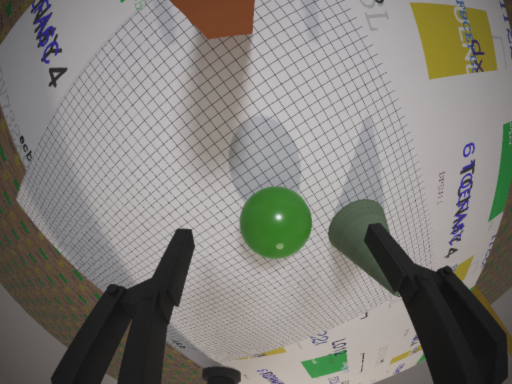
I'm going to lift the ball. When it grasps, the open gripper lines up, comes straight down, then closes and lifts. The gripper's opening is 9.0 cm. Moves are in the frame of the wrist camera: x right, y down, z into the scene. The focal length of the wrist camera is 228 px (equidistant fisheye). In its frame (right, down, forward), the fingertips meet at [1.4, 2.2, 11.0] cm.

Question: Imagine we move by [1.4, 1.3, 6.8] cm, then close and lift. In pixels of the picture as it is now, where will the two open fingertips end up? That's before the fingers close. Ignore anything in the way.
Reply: [233, 236] and [342, 232]

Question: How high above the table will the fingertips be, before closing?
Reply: 3.5 cm

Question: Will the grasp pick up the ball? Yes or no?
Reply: Yes

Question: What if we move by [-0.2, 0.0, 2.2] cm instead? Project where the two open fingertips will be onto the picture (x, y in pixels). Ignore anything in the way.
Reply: [200, 229] and [347, 226]

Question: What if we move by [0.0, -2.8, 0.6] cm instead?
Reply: [196, 182] and [361, 181]
